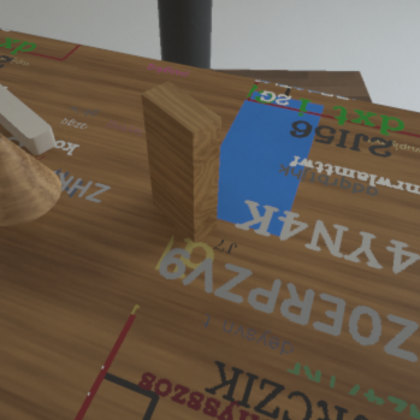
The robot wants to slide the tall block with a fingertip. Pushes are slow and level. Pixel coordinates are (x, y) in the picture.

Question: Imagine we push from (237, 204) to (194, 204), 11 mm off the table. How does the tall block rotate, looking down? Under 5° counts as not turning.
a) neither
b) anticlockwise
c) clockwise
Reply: c
